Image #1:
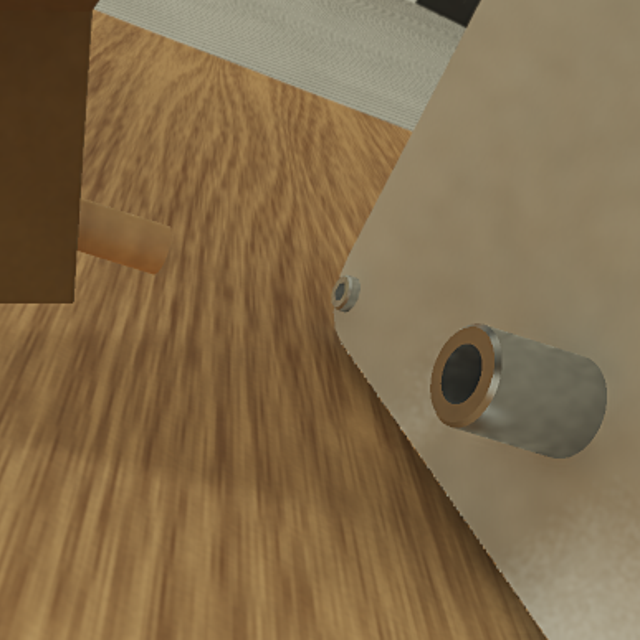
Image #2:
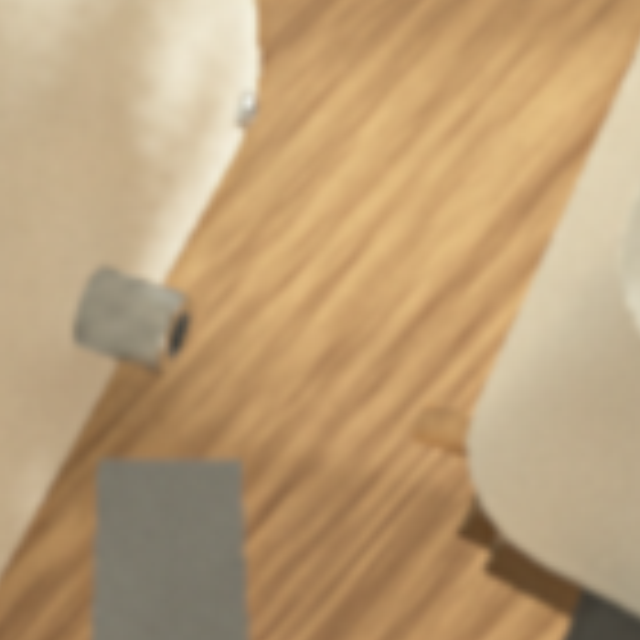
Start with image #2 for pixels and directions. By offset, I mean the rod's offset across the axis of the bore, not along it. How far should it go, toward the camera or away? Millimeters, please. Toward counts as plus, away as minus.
-2.5 mm

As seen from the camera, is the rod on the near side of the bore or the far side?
near

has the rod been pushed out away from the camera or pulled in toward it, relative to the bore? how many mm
pulled in toward the camera, 2.5 mm
